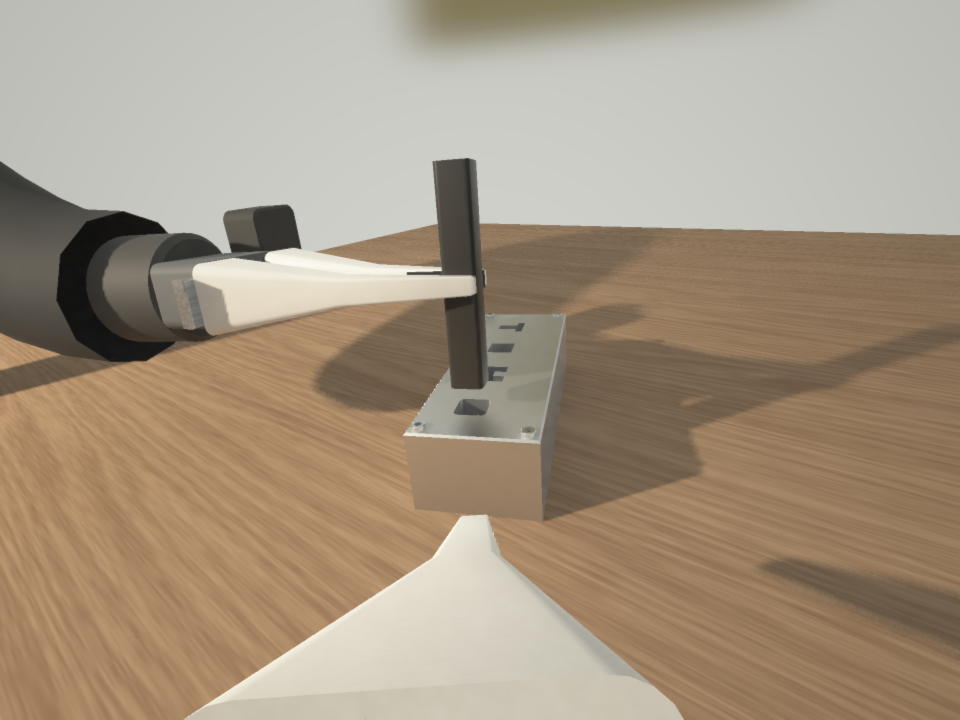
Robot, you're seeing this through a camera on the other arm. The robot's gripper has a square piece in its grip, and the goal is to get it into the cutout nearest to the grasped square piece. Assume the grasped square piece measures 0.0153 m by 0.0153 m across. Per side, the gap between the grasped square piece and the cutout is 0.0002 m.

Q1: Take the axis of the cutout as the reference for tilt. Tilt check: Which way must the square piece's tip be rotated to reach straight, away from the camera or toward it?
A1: The tip must be rotated 5° away from the camera.

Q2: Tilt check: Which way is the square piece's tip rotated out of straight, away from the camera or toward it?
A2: The tip is rotated 5° toward the camera.

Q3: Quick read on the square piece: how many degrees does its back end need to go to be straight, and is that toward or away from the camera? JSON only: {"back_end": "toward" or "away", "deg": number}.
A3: {"back_end": "toward", "deg": 5}
